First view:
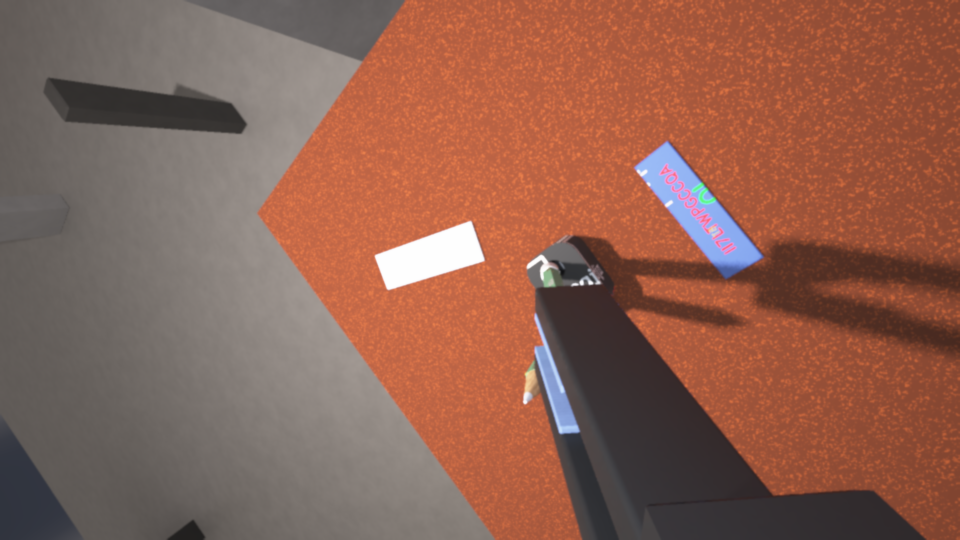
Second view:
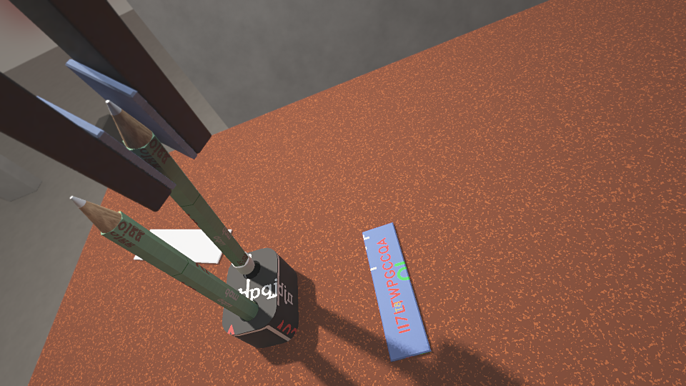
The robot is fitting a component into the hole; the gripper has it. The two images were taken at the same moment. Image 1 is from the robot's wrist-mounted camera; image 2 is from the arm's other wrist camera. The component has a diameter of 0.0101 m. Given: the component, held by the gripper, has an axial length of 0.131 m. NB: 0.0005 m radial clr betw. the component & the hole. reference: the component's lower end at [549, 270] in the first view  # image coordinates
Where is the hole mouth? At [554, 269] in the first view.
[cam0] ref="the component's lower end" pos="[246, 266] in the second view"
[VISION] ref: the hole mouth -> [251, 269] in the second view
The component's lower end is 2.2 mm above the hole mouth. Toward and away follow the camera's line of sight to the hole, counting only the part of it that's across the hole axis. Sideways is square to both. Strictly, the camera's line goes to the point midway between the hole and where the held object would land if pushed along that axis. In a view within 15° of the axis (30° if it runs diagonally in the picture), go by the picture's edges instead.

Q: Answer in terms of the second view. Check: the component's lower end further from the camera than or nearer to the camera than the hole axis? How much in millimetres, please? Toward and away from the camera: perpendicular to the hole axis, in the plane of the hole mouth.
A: Further, 2.5 mm
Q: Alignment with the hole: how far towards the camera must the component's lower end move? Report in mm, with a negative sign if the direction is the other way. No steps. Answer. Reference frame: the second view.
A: 2.5
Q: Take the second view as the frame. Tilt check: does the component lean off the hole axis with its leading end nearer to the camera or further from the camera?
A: Further
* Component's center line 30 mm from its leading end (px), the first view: [552, 282]
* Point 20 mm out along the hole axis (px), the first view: [546, 278]
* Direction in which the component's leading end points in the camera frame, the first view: [0.12, -0.21, 0.97]
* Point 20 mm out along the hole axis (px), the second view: [232, 254]
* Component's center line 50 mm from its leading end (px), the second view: [215, 229]
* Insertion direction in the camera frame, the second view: [0.34, 0.58, 0.74]
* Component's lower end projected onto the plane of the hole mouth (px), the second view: [248, 268]
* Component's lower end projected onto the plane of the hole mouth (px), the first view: [550, 269]
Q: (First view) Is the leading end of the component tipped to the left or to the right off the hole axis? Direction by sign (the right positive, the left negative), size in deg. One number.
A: -17
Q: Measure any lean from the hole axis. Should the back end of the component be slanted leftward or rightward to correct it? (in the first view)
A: It should be slanted leftward.
